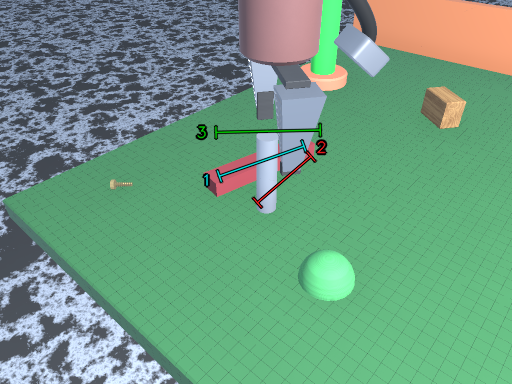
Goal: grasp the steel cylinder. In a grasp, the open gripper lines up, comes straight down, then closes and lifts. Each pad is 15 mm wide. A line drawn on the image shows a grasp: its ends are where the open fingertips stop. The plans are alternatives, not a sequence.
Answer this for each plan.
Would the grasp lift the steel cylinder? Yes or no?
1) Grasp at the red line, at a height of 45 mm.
No
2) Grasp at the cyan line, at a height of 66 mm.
Yes
